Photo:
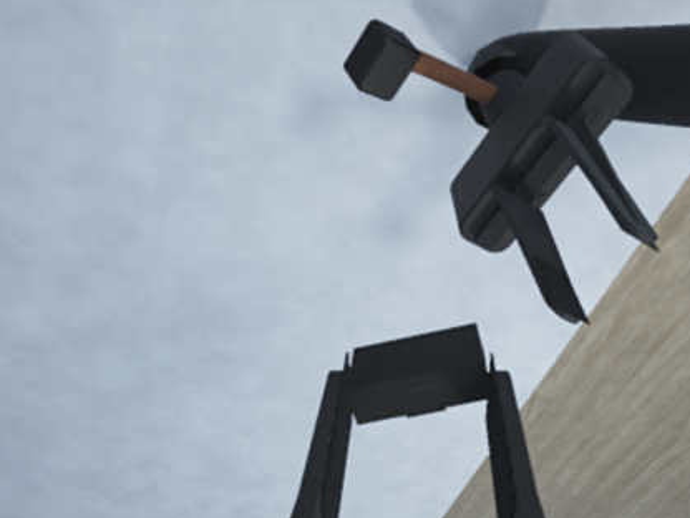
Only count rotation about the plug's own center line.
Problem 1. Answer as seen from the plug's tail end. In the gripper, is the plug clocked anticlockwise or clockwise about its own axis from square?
anticlockwise
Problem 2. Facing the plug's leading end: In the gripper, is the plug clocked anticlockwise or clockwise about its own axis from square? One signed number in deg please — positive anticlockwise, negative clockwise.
-15
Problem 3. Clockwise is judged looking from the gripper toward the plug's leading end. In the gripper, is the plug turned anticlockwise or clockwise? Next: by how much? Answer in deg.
15° anticlockwise
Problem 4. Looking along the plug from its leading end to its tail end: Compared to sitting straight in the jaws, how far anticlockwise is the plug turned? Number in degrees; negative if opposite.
-15
